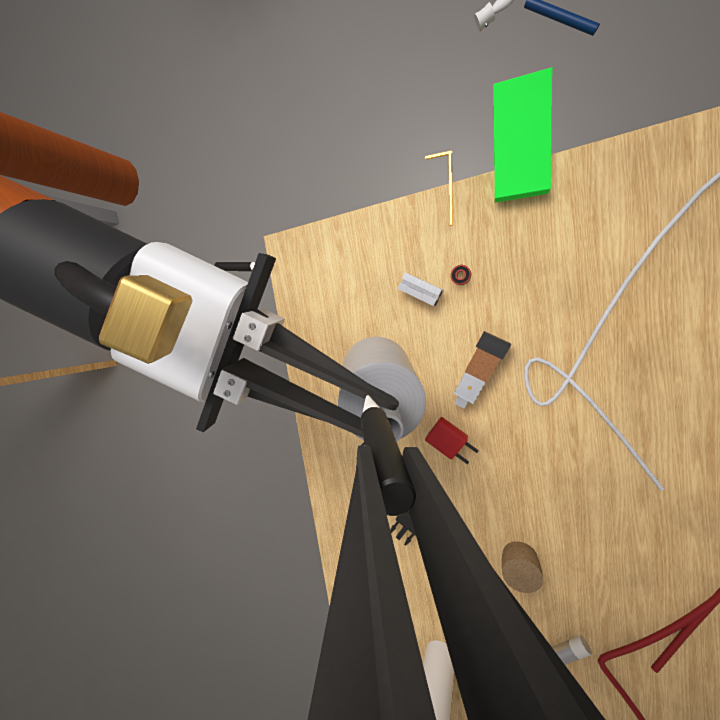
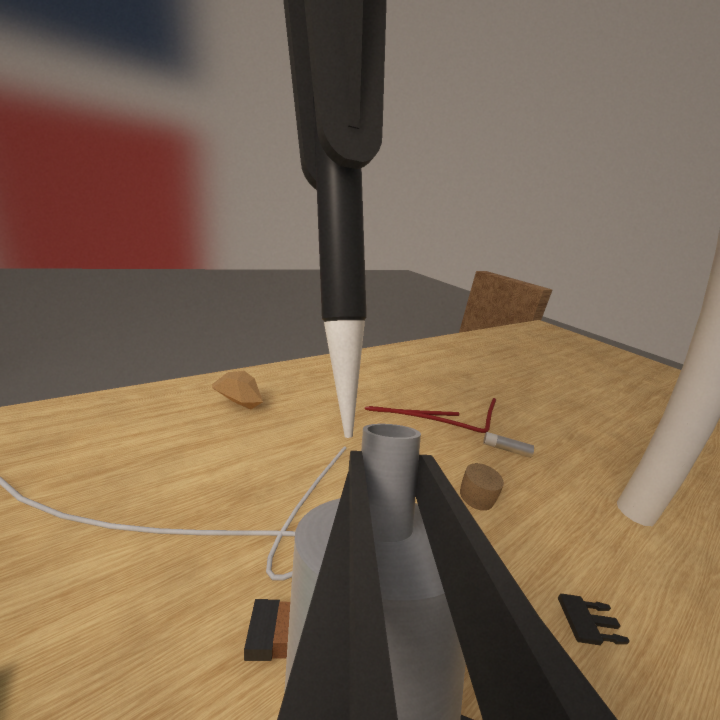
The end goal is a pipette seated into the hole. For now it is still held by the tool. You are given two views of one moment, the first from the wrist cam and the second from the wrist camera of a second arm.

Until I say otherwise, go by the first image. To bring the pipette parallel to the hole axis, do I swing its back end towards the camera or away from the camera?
Away

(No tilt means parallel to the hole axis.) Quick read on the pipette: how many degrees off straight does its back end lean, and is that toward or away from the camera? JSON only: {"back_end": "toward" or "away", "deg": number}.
{"back_end": "toward", "deg": 5}

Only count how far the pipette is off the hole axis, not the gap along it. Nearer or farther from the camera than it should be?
nearer

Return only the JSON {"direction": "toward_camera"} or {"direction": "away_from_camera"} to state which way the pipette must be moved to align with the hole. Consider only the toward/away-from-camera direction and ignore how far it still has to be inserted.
{"direction": "away_from_camera"}

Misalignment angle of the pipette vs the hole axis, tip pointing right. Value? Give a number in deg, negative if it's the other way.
-4
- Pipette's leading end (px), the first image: [367, 397]
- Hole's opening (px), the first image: [386, 430]
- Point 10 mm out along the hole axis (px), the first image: [388, 438]
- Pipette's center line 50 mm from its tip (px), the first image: [377, 432]
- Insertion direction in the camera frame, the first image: [-0.01, -0.29, 0.96]
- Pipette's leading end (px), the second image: [348, 436]
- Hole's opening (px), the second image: [391, 430]
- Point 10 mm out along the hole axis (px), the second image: [393, 402]
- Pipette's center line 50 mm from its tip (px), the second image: [342, 263]
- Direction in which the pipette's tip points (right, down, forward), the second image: [0.03, 1.00, 0.05]
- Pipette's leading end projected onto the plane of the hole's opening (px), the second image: [348, 445]
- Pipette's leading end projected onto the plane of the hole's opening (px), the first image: [367, 395]
